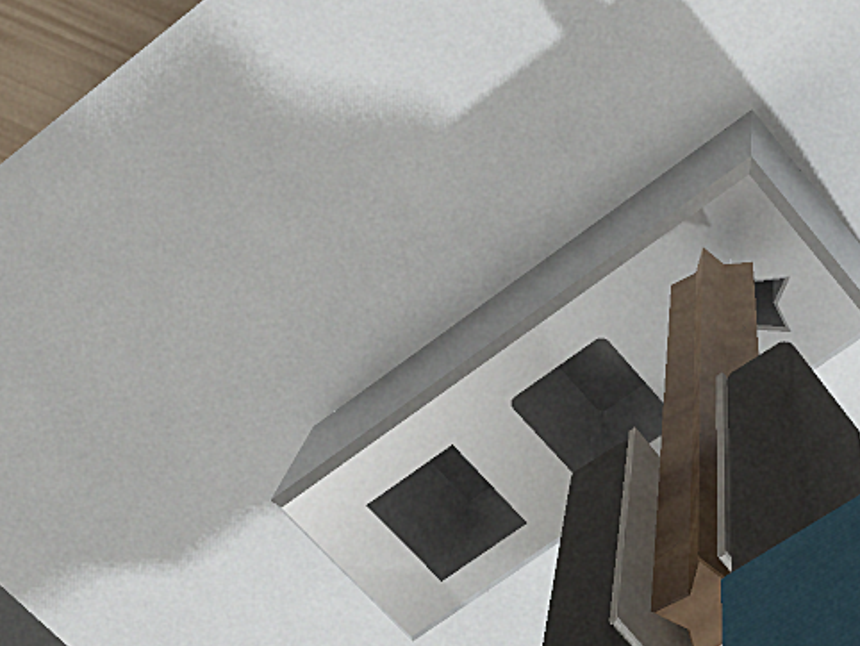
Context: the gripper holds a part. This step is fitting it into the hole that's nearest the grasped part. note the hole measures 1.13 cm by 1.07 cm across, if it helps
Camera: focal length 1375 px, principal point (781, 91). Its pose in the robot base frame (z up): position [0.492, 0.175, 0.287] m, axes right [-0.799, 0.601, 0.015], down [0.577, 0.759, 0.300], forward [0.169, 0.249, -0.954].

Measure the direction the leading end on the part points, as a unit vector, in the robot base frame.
[0.02, -0.03, -1.00]
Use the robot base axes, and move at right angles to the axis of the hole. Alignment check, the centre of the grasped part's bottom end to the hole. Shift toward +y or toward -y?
+y
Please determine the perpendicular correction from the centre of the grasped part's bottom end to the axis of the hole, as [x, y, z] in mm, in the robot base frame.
[0.8, 7.5, 0.0]
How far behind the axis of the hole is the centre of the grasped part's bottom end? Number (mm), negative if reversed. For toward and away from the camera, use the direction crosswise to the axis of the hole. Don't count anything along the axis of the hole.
-6.2
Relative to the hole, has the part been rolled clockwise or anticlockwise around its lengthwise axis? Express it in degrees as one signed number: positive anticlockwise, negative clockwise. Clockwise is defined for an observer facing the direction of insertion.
-3
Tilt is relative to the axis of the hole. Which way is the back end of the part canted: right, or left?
It's canted right.
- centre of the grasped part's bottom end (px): (715, 284)
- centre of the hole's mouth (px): (748, 305)
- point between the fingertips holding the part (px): (715, 450)
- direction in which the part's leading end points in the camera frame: [-0.05, -0.31, 0.95]
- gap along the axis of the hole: 7.4 mm
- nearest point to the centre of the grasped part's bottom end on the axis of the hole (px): (747, 332)
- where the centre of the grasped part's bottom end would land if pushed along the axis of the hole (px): (717, 259)
